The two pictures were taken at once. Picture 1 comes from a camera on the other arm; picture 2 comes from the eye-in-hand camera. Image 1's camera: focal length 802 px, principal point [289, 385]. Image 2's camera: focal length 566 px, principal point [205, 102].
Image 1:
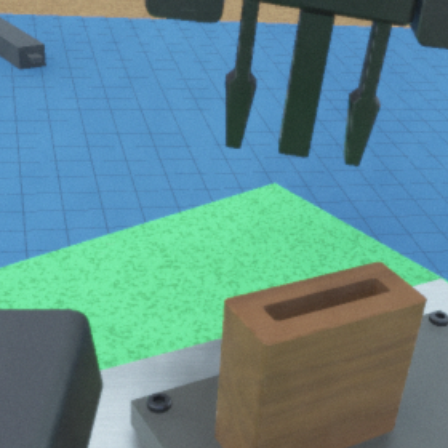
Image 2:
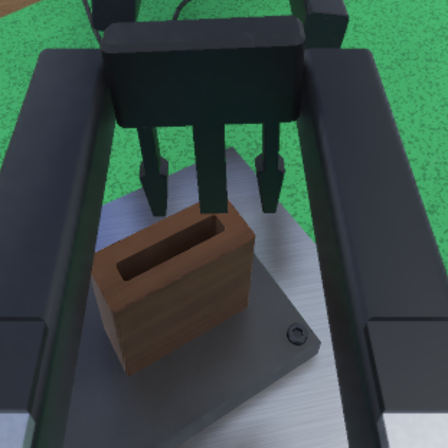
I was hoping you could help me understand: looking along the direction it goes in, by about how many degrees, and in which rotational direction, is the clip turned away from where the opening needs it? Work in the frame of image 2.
31° clockwise
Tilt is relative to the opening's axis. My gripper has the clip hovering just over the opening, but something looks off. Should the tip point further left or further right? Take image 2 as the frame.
Further left.
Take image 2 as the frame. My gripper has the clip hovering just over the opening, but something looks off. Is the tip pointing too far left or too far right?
Too far right.
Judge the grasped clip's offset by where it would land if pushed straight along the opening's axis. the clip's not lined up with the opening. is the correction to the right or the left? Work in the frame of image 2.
to the left
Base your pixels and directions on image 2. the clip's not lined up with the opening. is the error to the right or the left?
to the right
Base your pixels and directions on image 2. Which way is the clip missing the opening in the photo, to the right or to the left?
It's missing it to the right.
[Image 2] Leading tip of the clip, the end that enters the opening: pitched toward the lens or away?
Toward the lens
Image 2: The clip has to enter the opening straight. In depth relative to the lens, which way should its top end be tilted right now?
Toward the lens
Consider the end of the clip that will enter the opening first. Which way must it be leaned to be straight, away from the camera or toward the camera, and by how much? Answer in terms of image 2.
Away from the camera, 2°
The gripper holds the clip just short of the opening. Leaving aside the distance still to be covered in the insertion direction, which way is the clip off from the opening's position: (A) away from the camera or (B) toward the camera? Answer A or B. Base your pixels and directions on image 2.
B
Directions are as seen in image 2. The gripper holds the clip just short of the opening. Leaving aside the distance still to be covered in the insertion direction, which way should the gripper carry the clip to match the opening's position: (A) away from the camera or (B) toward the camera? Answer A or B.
A
